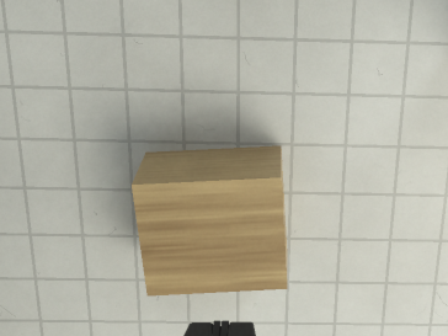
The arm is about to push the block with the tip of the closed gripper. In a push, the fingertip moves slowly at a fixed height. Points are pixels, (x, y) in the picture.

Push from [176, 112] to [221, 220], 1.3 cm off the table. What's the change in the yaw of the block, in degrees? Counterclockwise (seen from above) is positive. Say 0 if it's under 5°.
0

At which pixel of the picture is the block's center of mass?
[215, 219]

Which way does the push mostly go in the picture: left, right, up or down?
down
